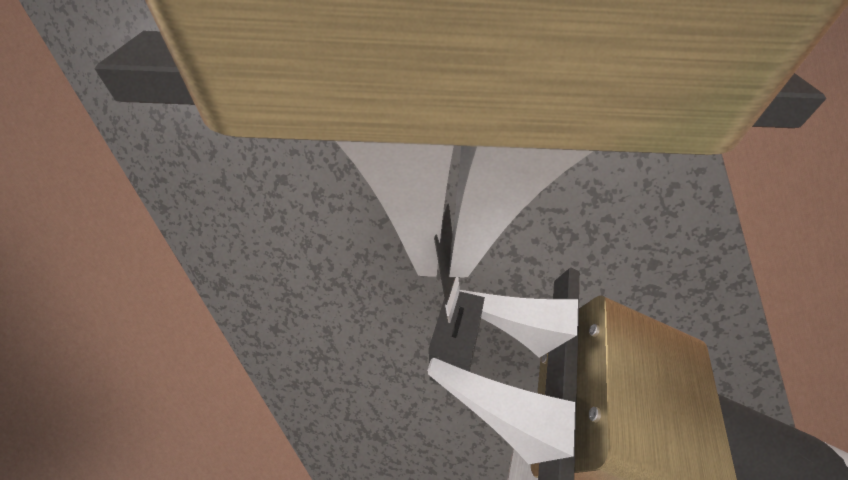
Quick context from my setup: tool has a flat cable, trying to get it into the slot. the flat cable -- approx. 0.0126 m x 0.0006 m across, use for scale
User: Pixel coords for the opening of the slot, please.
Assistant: (458, 321)

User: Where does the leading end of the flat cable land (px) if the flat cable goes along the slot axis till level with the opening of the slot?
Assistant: (451, 341)

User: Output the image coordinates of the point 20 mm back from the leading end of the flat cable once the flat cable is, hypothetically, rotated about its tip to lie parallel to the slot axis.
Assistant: (457, 268)

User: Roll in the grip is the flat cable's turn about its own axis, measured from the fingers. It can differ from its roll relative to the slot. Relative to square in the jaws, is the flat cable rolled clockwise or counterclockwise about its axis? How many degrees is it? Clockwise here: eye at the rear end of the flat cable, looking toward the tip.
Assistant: 16° clockwise

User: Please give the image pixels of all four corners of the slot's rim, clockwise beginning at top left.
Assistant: (459, 306), (464, 307), (456, 337), (451, 336)

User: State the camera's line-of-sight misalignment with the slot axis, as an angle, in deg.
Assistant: 30

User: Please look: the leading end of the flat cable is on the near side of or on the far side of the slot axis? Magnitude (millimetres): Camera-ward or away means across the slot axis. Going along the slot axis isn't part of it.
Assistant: 8.5 mm to the near side

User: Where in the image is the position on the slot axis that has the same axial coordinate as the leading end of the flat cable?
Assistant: (461, 285)

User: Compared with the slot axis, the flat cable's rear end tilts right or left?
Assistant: left

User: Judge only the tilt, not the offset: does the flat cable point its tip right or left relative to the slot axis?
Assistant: right

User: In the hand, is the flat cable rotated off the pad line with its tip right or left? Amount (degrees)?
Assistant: 10° right

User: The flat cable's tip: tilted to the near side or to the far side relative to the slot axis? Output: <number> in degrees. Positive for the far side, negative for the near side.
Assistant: -1

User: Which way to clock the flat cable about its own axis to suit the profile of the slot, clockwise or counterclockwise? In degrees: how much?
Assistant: 1° counterclockwise

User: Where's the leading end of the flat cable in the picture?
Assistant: (454, 306)

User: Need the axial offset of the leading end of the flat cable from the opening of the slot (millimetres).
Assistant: 24.5

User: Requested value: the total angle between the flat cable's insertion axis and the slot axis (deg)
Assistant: 7
